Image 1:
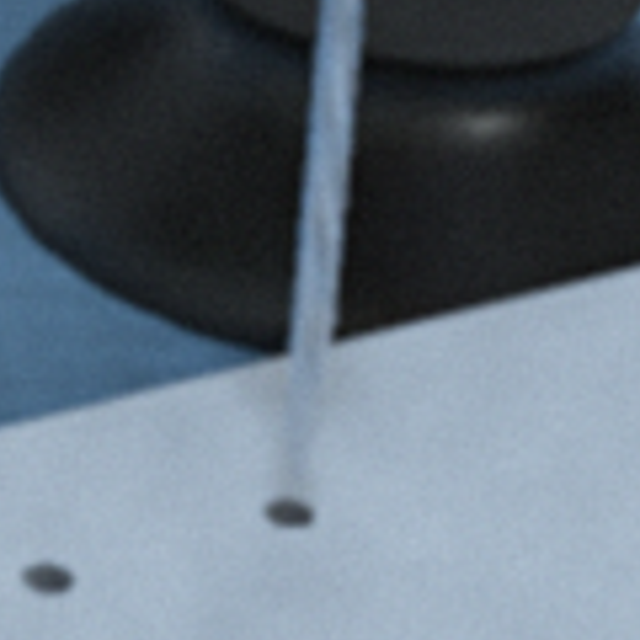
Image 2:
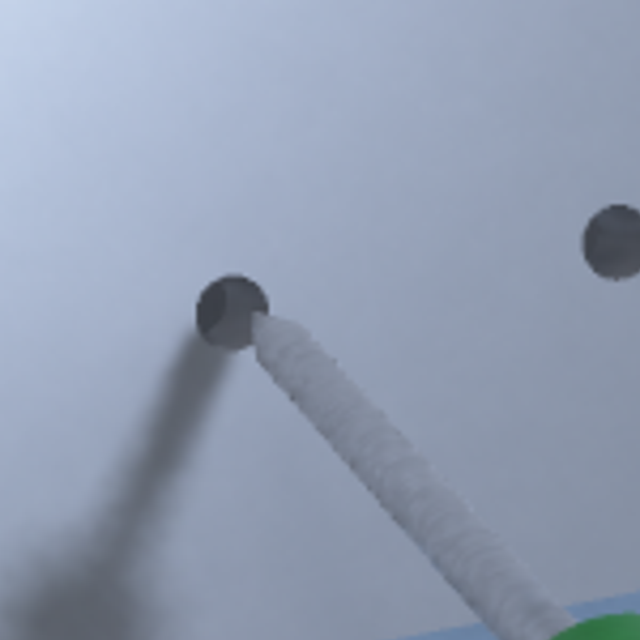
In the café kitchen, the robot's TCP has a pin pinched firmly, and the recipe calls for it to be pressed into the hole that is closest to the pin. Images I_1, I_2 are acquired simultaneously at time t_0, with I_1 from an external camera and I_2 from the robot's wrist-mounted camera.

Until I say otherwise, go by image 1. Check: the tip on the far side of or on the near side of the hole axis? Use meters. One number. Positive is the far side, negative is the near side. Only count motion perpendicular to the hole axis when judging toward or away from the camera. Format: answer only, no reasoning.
-0.0002

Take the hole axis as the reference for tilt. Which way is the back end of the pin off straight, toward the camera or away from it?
Away from the camera, by 14.5°.

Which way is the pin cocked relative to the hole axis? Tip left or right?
Right
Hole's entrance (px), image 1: [289, 514]
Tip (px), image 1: [297, 482]
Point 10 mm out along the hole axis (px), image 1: [308, 393]
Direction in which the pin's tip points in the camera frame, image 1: [-0.05, 0.94, 0.33]
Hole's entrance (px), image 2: [232, 313]
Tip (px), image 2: [254, 315]
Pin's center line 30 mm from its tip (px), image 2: [522, 615]
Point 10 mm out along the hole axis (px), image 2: [325, 342]
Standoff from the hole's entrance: 0.0028 m
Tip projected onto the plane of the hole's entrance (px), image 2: [230, 307]
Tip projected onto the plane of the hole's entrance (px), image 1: [292, 516]
